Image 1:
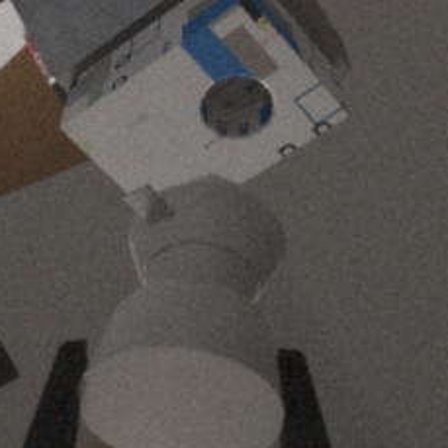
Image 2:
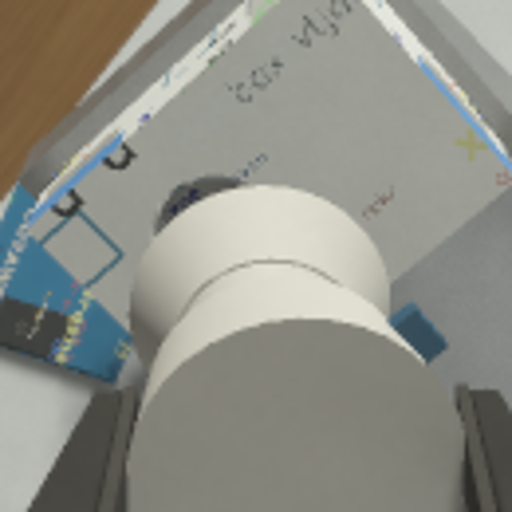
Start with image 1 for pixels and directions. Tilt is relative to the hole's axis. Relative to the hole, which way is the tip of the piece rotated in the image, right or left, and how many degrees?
Right, 6 degrees
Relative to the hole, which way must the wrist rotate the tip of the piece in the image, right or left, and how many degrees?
Left, 6 degrees
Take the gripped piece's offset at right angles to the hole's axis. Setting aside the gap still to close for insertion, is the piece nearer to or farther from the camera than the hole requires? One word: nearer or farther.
farther
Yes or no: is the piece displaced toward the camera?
No
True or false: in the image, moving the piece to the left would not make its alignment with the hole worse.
False
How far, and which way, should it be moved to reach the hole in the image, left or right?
5.4 mm right
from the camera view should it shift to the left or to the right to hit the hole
to the right
